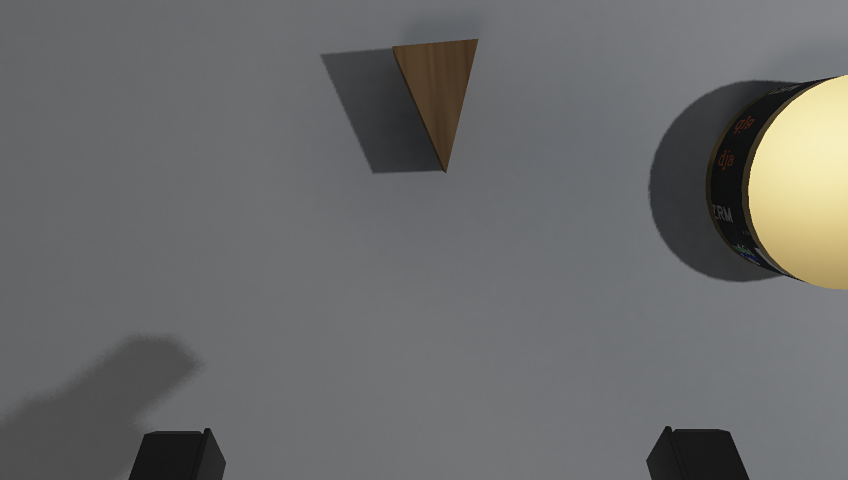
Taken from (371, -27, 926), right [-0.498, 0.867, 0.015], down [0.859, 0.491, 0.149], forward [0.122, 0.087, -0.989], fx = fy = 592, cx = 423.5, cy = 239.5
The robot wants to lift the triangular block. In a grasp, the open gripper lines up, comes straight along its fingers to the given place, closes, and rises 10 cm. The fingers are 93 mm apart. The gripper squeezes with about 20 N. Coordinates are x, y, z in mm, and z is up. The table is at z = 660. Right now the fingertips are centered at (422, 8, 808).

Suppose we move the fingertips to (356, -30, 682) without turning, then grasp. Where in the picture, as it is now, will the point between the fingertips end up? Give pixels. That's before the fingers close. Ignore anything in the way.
(425, 113)

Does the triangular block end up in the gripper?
Yes

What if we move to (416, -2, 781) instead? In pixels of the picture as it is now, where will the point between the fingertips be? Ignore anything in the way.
(410, 354)
